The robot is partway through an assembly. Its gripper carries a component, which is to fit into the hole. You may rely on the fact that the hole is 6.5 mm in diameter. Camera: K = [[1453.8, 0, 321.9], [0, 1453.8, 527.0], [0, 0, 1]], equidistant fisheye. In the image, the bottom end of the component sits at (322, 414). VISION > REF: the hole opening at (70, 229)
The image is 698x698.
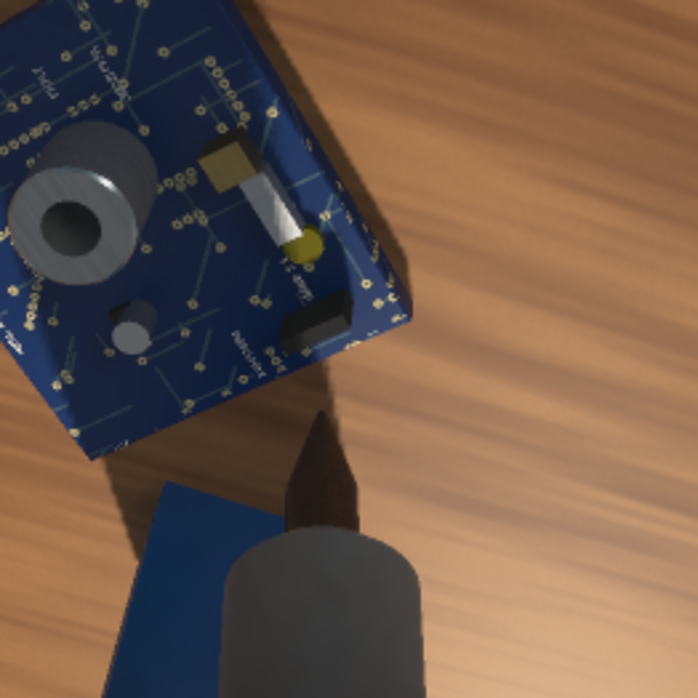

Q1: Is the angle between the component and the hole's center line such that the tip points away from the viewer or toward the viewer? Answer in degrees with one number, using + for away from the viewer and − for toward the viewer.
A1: -9
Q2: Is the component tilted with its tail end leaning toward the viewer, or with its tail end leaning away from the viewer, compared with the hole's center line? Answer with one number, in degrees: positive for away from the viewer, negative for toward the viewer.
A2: 9
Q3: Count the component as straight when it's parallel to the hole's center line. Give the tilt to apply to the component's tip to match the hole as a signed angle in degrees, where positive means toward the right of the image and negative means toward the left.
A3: +8°
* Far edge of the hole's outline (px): (63, 255)
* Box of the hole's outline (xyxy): [40, 201, 101, 256]
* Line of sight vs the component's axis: 45°
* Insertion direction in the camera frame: [0.08, -0.61, 0.79]
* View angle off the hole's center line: 30°
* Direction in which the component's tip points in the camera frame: [0.00, -0.76, 0.66]
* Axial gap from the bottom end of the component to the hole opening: 31.2 mm
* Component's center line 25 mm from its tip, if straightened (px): (292, 612)
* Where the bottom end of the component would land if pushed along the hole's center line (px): (347, 245)
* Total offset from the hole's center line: 28.6 mm
